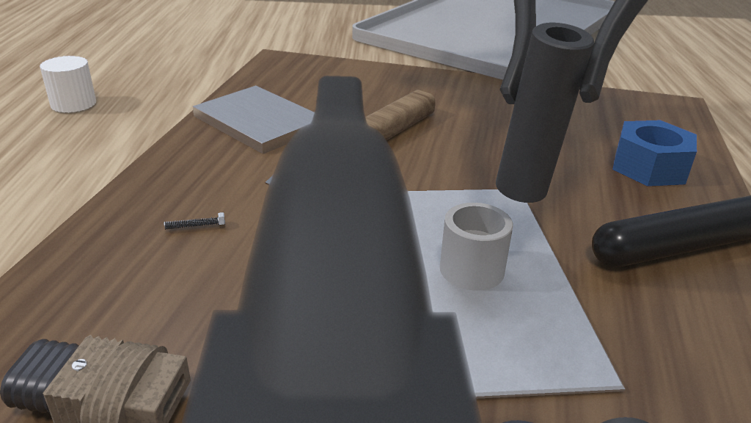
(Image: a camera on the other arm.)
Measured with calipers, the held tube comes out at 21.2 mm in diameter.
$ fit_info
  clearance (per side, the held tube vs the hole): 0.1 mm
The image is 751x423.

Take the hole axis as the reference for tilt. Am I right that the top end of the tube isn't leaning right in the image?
No
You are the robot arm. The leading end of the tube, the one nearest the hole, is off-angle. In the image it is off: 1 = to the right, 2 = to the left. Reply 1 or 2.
2
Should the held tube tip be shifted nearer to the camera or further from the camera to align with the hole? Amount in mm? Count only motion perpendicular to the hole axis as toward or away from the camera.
nearer, 9.9 mm
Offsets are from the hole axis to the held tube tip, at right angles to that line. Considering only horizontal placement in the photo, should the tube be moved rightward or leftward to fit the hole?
It should be moved leftward.
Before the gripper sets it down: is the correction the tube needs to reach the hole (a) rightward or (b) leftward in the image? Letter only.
b
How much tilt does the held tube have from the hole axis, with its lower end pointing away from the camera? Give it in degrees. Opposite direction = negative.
+5
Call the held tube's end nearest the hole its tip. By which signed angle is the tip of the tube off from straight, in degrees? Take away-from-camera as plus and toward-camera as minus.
+5°
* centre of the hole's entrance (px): [478, 220]
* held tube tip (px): [521, 186]
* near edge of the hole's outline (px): [475, 234]
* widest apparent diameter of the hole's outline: 53 px
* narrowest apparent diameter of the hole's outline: 28 px
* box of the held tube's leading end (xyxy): [495, 171, 547, 202]
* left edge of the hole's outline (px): [453, 216]
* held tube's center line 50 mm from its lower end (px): [552, 75]
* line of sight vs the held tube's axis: 56 degrees
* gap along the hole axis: 12.9 mm
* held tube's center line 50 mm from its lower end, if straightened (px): [542, 69]
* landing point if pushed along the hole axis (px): [516, 213]
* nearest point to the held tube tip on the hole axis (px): [482, 193]
